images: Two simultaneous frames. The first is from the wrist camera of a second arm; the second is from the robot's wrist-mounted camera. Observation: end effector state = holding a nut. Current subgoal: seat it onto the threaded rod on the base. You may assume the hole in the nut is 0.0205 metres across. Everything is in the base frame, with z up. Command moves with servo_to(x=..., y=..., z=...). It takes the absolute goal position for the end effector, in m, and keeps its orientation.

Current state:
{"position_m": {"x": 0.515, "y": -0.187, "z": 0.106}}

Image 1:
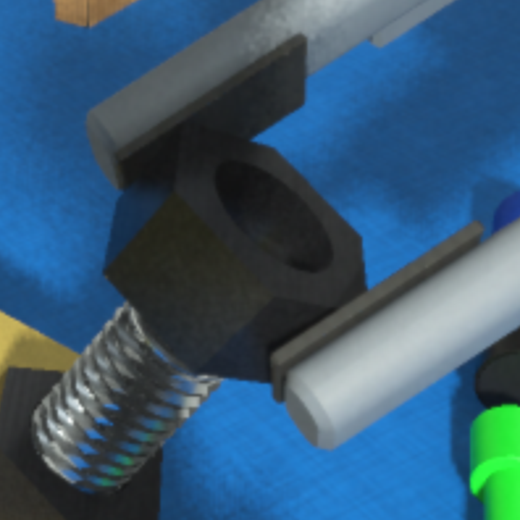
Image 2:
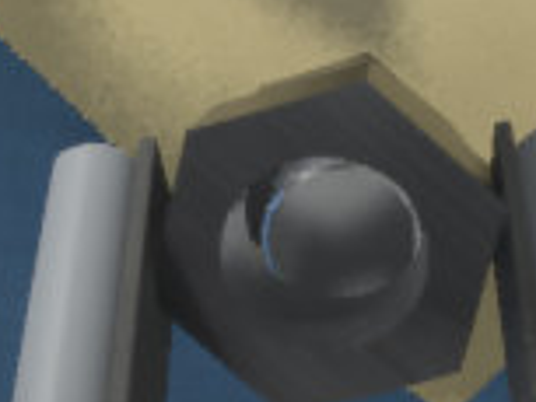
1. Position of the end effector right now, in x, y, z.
{"x": 0.515, "y": -0.187, "z": 0.106}
